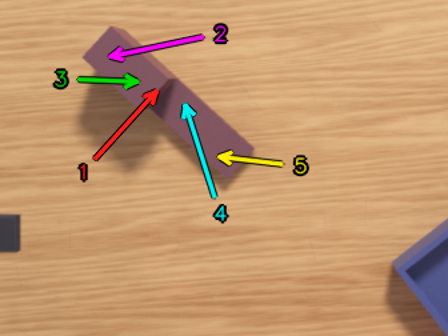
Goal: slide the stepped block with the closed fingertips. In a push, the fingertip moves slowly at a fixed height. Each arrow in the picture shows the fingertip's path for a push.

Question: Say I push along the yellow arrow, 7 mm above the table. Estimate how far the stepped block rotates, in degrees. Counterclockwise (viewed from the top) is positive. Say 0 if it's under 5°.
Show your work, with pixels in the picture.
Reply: The push goes from (281, 164) to (219, 156).
In the picture, it goes mostly left.
The center of mass is at (148, 82).
The push's line passes below the center of mass.
Pushing left, below the center of mass, turns it clockwise.
Answer: -9
